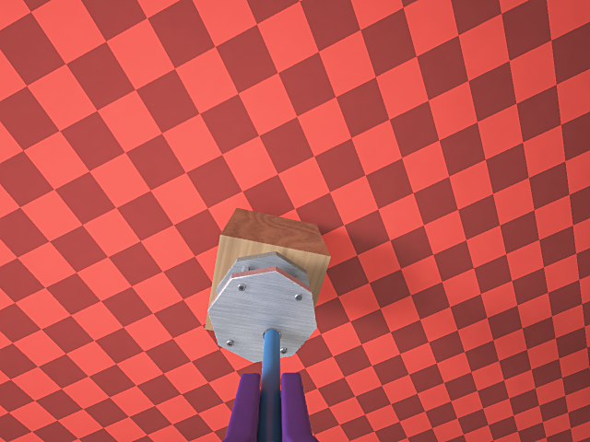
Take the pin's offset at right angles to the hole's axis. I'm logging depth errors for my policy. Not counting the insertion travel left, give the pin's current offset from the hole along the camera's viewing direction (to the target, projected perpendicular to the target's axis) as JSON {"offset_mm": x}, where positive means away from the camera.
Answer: {"offset_mm": -1.8}
